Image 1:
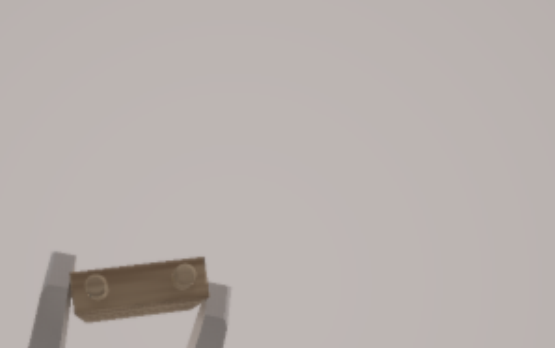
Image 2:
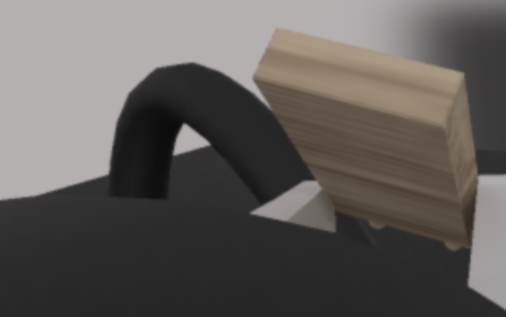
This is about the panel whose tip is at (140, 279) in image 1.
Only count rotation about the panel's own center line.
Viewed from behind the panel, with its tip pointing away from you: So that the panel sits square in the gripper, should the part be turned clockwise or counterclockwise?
Counterclockwise
